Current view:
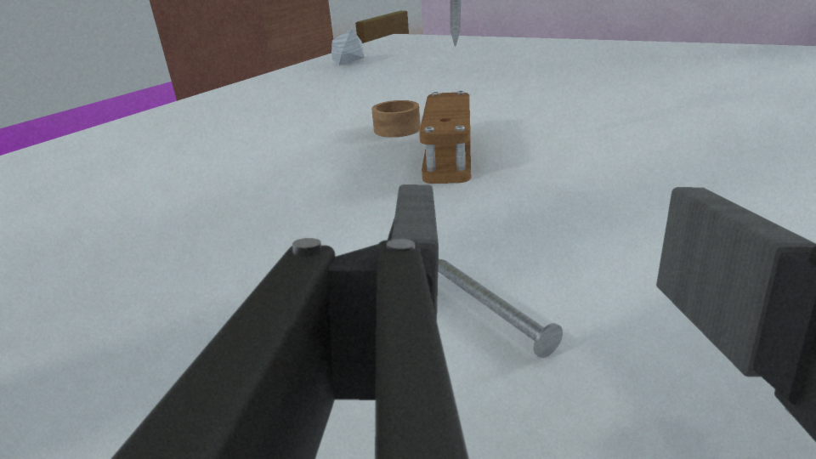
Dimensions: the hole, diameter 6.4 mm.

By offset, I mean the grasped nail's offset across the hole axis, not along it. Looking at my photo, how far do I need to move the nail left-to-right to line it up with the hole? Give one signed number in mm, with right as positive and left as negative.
-6.7 mm

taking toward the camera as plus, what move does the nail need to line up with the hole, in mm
-4.2 mm

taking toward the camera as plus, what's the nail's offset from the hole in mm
+4.2 mm
